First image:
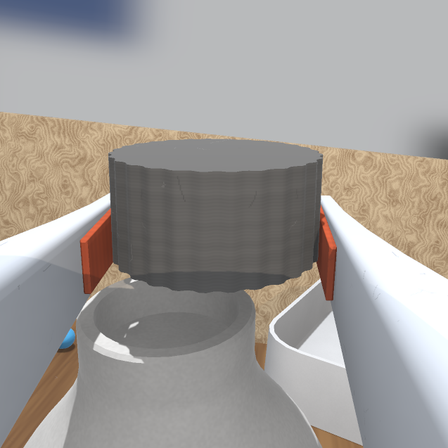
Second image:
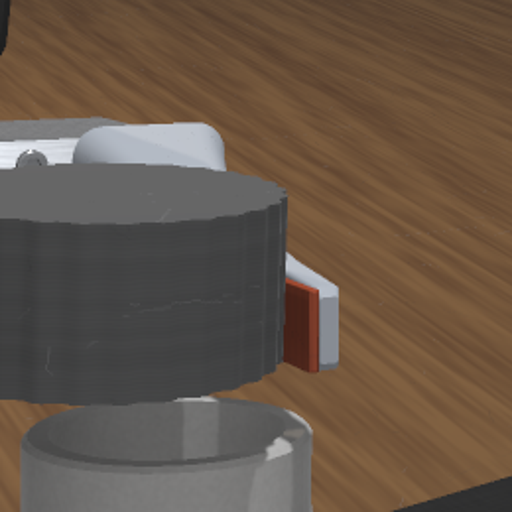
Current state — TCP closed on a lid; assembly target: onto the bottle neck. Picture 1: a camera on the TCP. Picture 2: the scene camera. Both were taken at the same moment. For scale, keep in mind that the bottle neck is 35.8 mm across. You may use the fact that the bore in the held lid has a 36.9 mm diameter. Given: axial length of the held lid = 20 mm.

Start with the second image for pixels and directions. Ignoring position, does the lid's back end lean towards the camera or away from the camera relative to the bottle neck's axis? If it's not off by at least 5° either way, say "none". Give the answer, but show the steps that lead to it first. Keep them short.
Leading end at (107, 358)
20 mm back along its center line: (111, 195)
If it were straight, that would be at (108, 194)
The difference has a component of 0.8 px towards the camera
At about 1.2 px/mm, that's 0.8 / 1.2 = 0.7 mm
Its back end leans asin(0.7 / 20) = 2° that way, so its leading end points away from the camera
Answer: none
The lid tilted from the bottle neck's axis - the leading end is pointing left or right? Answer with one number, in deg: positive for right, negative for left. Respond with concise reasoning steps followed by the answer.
Leading end at (107, 358)
20 mm back along its center line: (111, 195)
If it were straight, that would be at (108, 194)
The difference has a component of 2.9 px right
At about 8.57 px/mm, that's 2.9 / 8.57 = 0.3 mm
Its back end leans asin(0.3 / 20) = 1° that way, so its leading end points left
Answer: -1
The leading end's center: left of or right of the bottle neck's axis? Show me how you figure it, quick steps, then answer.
Leading end at (107, 358), bottle neck at (168, 429)
Gap along the axis ≈ 11.0 mm
Pushed straight on, it lands at (106, 447)
Its miss has a component of 61.7 px left
Scale that way ≈ 8.32 px/mm
Offset = 61.7 / 8.32 = 7.4 mm
Answer: Left
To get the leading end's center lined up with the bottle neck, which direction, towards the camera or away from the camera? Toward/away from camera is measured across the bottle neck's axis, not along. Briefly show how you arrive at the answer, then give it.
The second image: leading end at (107, 358), bottle neck at (168, 429)
The first image: leading end at (217, 248), bottle neck at (168, 306)
Let g be the gap along the axis, d the offset away from the second image's camera, and s the offset to the right in the second image
s ≈ -7.4 mm
In the second image it looks 8.7 mm out along the axis: 0.97 g + 0.25 d = 8.7
In the first image it looks 11.0 mm out along the axis: 0.88 g - 0.41 d + 0.25 s = 11.0
Solving: g = 11.0 mm, d = -7.8 mm
Answer: Away
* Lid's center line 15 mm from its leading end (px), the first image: (217, 178)
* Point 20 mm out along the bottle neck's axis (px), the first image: (166, 213)
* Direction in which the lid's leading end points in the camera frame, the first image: [-0.02, 0.98, 0.20]
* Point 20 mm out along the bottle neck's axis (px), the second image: (169, 271)
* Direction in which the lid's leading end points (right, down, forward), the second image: [-0.05, 0.99, 0.10]
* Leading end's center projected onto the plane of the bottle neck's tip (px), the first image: (217, 296)
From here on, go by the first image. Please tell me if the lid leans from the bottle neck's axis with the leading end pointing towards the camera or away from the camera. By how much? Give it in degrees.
2° towards
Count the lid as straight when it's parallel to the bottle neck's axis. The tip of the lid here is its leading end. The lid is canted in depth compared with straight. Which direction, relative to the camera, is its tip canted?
Toward the camera
